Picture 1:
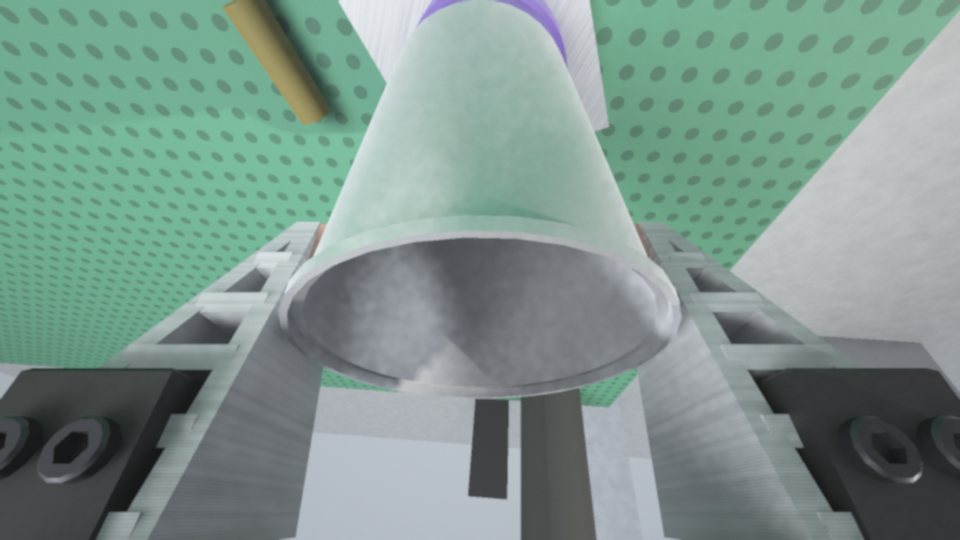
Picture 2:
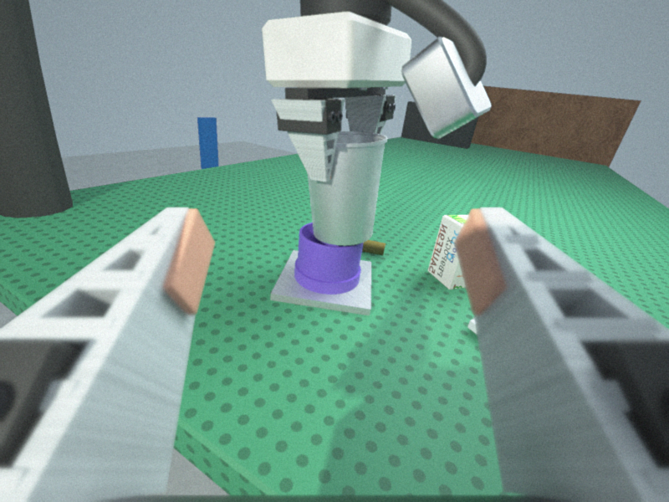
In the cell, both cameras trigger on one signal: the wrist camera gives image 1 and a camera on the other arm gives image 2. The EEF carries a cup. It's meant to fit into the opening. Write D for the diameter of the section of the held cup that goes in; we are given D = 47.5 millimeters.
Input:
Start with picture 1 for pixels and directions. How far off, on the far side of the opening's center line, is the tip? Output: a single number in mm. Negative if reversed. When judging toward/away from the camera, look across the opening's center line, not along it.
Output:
-10
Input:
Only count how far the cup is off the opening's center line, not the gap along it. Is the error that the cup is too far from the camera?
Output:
No
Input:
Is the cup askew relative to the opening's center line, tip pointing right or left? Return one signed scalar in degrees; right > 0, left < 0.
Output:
-5
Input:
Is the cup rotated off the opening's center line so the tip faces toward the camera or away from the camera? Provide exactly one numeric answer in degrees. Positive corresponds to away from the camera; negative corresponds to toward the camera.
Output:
-4
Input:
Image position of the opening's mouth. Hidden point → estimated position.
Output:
(480, 126)
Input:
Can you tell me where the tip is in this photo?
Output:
(480, 100)
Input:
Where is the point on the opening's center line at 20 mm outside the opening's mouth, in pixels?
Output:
(475, 164)
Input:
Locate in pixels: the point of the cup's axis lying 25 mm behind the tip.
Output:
(480, 158)
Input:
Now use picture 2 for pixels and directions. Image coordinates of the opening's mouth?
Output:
(331, 233)
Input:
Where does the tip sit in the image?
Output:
(342, 232)
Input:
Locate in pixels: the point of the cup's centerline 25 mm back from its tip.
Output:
(343, 202)
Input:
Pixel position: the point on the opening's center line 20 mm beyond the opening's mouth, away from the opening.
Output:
(334, 210)
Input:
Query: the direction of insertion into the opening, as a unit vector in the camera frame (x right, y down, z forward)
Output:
[-0.11, 0.89, 0.44]
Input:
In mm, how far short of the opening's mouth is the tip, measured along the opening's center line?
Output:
4 mm
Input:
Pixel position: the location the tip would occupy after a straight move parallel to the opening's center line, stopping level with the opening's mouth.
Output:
(342, 236)
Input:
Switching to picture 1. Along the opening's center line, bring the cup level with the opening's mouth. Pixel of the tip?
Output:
(481, 93)
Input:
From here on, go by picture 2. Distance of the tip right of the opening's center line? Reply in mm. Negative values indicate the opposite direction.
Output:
9
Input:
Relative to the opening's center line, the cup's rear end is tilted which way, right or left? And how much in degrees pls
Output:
6 deg left
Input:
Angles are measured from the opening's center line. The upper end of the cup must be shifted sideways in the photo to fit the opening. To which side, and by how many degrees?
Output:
Right, 6°
